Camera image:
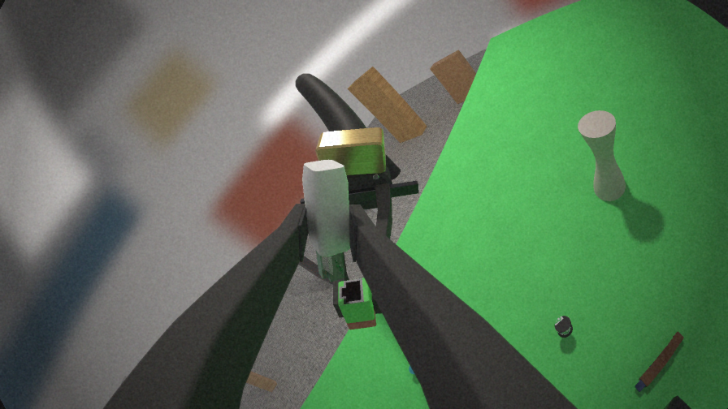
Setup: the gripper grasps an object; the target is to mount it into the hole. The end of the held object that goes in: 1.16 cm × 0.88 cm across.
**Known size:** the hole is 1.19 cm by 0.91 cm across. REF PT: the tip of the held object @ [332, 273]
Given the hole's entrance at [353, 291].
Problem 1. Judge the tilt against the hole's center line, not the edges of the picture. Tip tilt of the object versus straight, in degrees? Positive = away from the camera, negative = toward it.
-7°
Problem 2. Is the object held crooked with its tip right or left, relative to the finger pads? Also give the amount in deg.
right, 5 degrees
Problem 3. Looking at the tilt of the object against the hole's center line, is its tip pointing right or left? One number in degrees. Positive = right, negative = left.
-11
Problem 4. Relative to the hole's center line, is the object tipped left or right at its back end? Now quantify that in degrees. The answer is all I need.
right, 11 degrees
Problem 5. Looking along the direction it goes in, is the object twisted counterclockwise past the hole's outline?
Yes.
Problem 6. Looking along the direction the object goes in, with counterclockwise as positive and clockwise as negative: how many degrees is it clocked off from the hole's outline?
26°
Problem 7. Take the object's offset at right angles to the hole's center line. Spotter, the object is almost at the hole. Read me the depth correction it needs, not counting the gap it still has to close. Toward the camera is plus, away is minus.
+3.5 mm
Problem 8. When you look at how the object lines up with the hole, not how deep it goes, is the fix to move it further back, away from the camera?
No
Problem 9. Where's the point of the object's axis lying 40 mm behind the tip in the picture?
[324, 187]
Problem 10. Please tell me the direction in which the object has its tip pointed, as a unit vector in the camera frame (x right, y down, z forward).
[0.01, 0.92, 0.39]
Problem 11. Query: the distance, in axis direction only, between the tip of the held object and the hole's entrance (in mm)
12.3 mm
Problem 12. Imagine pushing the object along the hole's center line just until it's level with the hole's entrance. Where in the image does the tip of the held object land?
[339, 289]
